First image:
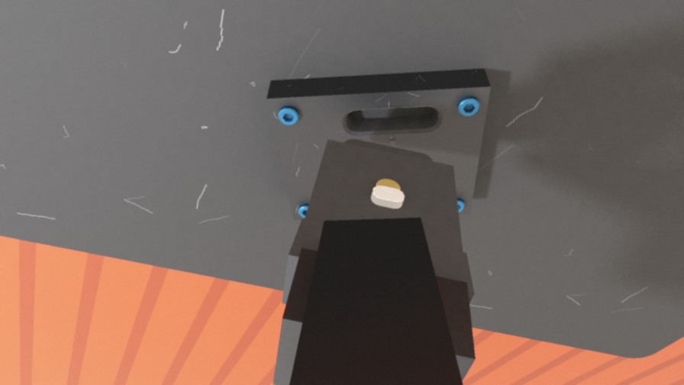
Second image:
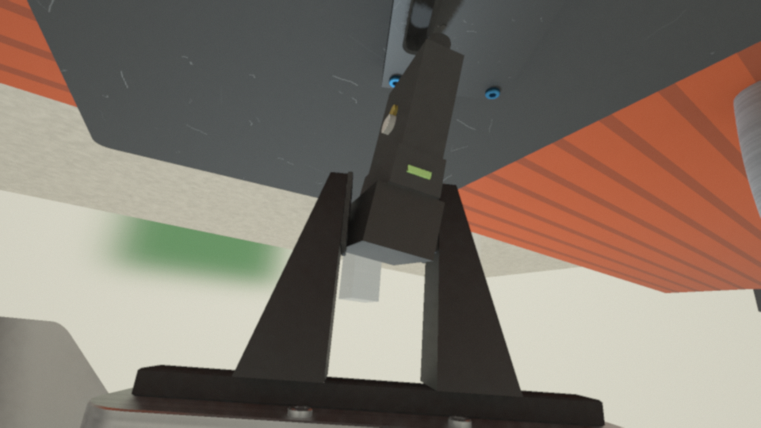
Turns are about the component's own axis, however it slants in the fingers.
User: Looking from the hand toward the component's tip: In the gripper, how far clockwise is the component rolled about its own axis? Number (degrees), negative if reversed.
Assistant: +13.0
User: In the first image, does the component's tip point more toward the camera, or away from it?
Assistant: Away
